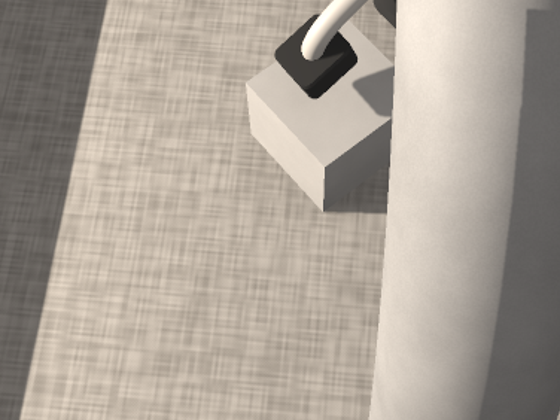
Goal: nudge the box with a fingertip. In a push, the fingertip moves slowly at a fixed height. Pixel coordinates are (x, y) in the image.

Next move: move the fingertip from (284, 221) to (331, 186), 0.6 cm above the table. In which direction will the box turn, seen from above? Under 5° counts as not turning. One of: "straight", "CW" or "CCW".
CCW
